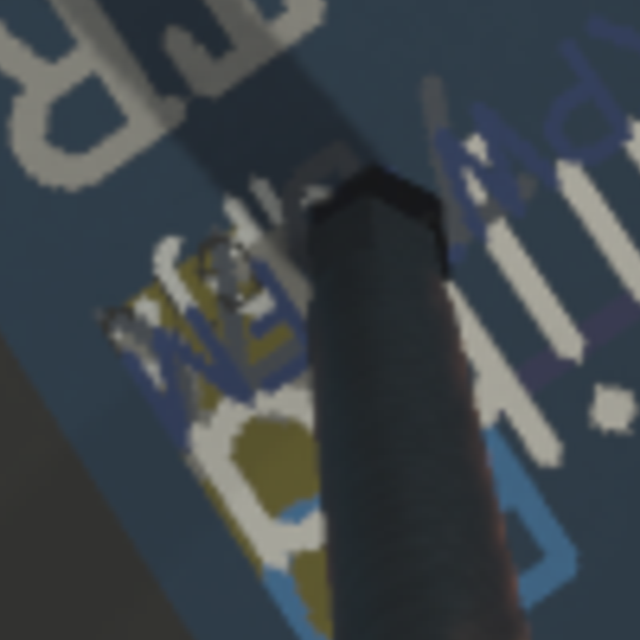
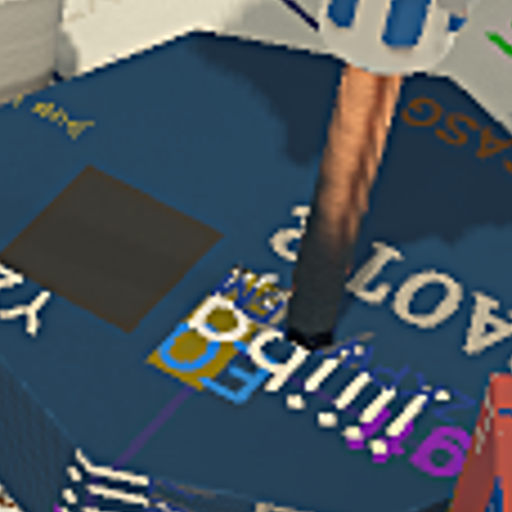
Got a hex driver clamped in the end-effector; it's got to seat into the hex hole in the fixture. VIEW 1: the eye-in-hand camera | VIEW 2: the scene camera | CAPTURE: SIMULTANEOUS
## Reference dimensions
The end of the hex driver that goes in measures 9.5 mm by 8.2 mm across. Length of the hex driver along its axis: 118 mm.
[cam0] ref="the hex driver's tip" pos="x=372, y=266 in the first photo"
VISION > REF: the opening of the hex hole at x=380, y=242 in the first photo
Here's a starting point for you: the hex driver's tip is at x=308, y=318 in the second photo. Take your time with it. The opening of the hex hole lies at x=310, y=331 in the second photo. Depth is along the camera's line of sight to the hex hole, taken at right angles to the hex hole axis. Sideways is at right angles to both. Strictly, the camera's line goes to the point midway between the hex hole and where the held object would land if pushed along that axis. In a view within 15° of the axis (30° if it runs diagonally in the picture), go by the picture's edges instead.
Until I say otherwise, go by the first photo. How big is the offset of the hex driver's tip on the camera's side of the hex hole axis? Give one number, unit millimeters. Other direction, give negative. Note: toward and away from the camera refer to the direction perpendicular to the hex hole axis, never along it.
-0.4

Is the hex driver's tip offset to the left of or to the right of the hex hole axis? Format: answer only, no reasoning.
Left

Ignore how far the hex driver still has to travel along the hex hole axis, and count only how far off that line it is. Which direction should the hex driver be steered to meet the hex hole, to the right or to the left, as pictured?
It should be steered to the right.
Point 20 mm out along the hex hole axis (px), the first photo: x=401, y=368
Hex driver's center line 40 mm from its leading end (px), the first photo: x=419, y=567
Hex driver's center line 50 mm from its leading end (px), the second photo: x=360, y=120
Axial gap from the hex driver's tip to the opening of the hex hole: 2.9 mm
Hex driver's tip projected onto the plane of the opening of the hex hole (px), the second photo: x=305, y=329
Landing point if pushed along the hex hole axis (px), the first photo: x=369, y=250
